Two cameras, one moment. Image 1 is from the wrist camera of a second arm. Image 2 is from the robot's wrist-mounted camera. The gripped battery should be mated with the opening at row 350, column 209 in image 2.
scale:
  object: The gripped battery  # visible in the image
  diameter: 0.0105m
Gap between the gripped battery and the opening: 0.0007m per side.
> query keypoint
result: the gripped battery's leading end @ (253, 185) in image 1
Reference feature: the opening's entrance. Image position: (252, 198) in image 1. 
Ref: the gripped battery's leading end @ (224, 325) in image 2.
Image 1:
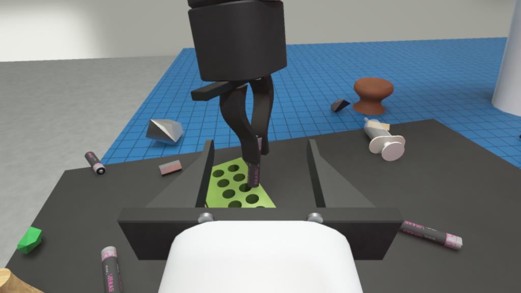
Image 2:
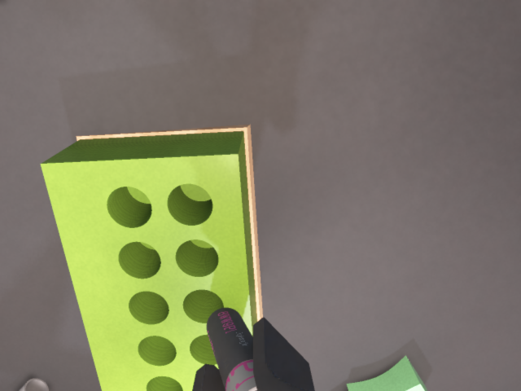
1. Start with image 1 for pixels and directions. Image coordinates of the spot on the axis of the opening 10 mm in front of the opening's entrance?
(251, 190)
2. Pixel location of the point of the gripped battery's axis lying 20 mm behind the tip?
(254, 164)
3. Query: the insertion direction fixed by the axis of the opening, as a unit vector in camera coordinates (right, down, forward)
[0.08, 0.82, 0.57]
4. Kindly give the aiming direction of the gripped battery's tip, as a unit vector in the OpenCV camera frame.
[-0.06, 0.98, 0.21]
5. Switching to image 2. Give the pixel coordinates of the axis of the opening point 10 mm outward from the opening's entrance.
(204, 375)
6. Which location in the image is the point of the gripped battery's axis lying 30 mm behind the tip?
(247, 376)
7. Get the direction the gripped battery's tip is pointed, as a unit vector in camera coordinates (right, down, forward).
[-0.22, -0.08, 0.97]
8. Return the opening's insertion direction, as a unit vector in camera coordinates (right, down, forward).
[0.04, -0.39, 0.92]
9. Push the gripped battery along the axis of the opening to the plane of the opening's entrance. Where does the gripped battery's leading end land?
(225, 318)
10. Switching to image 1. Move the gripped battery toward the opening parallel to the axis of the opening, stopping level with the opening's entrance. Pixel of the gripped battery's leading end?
(253, 188)
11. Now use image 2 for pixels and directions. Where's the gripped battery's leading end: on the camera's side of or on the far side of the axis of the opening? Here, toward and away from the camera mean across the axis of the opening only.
camera's side
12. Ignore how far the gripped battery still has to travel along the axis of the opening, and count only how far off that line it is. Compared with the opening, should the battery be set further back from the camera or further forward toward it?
Further back
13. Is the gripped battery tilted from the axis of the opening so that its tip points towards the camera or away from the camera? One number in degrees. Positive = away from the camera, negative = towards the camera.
21
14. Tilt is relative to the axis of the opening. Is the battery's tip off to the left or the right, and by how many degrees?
The left, 12°
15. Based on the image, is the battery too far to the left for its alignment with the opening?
No
